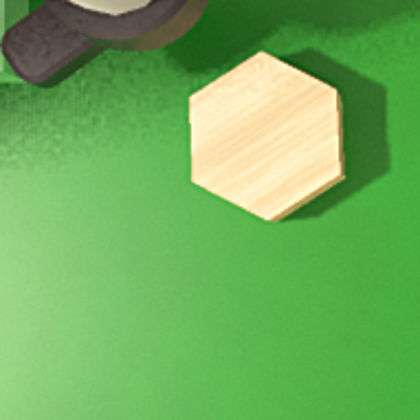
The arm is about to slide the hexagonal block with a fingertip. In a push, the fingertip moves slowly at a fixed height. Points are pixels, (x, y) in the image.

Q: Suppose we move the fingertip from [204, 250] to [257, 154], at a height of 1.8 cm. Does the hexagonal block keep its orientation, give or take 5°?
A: Yes.
